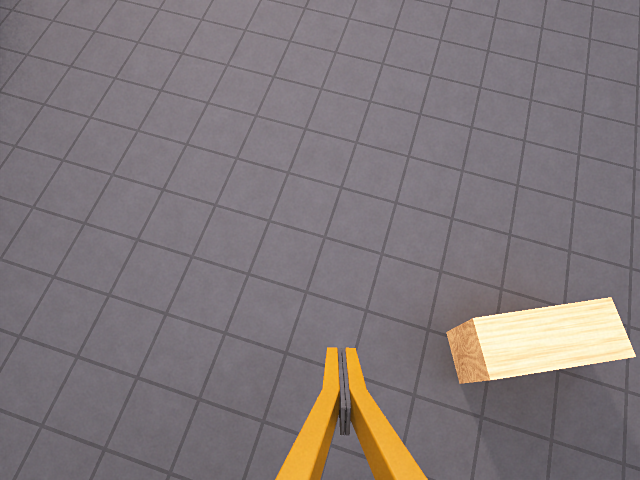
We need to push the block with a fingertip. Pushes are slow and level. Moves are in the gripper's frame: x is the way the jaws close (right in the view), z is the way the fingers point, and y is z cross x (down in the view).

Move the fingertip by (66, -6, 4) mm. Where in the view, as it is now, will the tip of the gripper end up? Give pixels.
(490, 345)

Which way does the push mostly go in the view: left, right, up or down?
right

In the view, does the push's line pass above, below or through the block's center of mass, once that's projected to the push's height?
Through it

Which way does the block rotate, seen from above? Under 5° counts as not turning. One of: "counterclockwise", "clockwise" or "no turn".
no turn

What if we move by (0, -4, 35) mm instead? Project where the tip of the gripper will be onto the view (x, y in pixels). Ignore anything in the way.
(338, 314)

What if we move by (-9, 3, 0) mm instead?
(319, 365)
